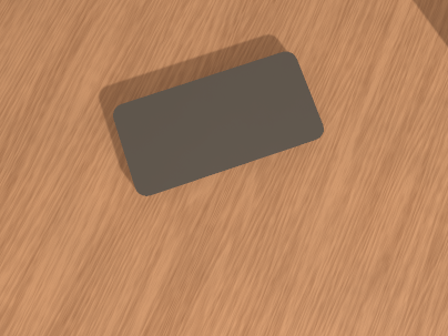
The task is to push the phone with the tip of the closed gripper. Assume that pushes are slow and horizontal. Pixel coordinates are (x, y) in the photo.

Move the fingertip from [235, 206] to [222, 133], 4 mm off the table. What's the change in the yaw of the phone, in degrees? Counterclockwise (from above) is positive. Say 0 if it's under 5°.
0
